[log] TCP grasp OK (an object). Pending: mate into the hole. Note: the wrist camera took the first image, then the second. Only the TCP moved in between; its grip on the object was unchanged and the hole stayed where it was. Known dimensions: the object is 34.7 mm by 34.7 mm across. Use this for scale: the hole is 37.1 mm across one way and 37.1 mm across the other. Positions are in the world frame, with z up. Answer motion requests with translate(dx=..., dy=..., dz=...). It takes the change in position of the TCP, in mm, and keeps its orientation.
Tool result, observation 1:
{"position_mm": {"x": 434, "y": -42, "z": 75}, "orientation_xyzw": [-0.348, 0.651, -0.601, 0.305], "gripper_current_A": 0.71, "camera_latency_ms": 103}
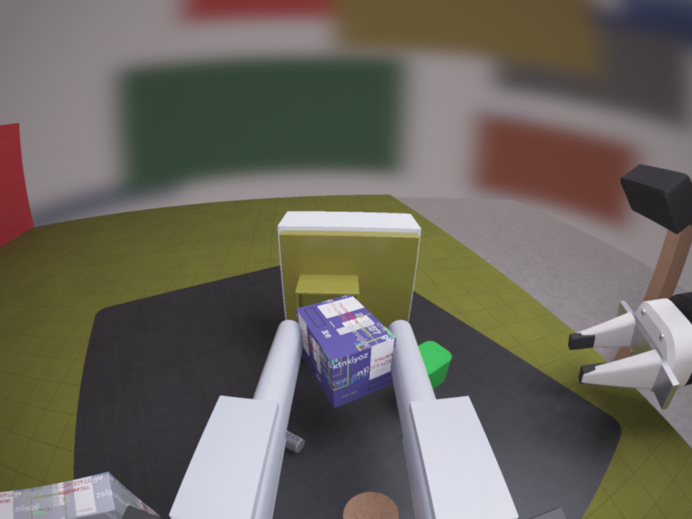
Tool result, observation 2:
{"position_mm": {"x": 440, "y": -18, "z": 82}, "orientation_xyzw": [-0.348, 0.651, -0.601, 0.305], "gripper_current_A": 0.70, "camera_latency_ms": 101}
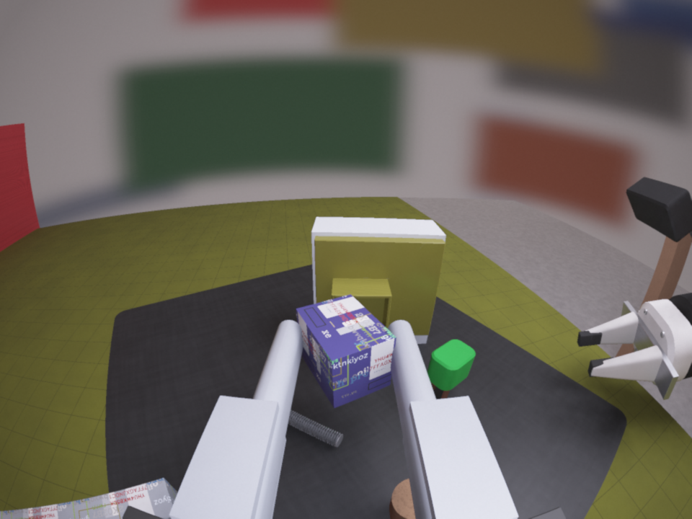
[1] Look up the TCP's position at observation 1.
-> {"x": 434, "y": -42, "z": 75}
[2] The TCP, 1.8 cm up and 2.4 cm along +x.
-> translate(dx=24, dy=0, dz=18)
